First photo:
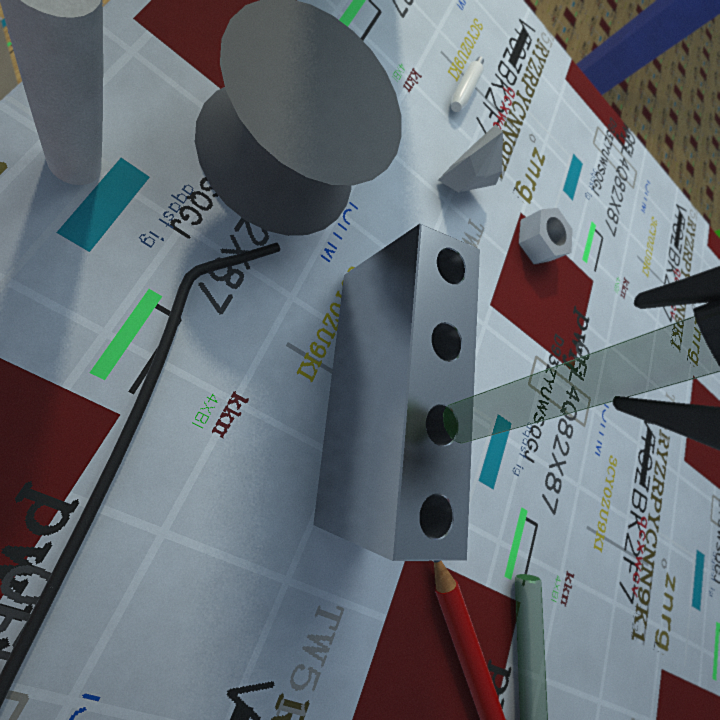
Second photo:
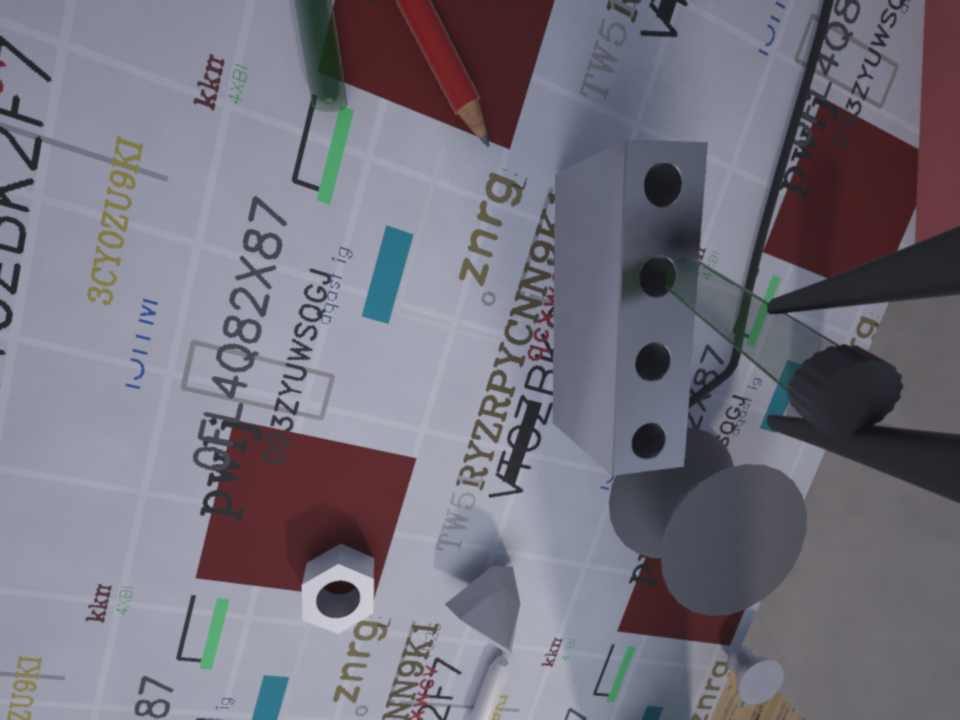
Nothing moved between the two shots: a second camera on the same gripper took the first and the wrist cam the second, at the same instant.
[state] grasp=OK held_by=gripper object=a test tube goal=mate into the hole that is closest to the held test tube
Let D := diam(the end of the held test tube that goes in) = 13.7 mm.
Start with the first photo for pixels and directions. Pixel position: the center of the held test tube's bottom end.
(454, 424)
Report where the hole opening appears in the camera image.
(442, 425)
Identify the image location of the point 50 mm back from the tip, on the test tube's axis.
(606, 375)
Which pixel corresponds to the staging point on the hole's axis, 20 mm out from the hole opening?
(482, 423)
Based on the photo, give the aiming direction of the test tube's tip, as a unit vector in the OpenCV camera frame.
[-0.65, 0.37, 0.67]
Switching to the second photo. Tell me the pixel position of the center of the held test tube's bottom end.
(683, 276)
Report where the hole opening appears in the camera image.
(658, 276)
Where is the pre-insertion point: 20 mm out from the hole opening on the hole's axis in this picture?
(694, 278)
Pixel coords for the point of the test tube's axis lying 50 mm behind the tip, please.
(766, 335)
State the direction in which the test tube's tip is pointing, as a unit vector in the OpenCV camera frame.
[-0.02, -0.46, 0.89]
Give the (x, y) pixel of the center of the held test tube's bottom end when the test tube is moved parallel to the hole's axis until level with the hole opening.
(666, 275)
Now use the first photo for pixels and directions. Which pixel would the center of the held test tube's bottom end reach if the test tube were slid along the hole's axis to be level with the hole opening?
(435, 424)
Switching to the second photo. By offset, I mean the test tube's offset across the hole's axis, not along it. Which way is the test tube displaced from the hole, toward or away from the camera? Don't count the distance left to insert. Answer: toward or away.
away
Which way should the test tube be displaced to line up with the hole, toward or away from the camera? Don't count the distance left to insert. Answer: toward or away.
toward
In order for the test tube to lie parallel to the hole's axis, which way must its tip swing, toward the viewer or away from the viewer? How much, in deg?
toward, 10 degrees
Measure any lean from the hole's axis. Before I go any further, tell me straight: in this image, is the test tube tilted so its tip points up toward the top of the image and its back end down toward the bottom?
Yes
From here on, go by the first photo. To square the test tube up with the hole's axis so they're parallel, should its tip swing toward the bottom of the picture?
no
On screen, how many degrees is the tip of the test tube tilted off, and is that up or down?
13°, down
